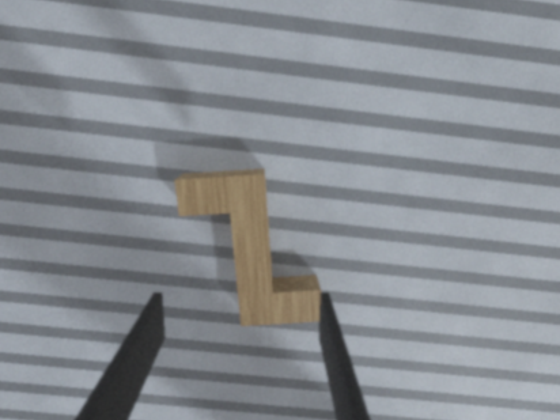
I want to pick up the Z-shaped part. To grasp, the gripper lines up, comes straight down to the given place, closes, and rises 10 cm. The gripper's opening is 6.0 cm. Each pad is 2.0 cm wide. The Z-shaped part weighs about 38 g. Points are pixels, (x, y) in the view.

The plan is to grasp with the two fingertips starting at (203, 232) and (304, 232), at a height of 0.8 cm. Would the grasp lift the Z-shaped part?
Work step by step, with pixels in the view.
Way in: clear.
The fingers overlap it by 1.4 cm from their tips.
Width at the pads: 2.0 cm
Once gripped, the pads press on it head-on.
Weight: about 38 g
Center of mass: (252, 247), 0.8 cm horizontally from the middle of where it's gripped
The pads can hold that.
Answer: Yes.
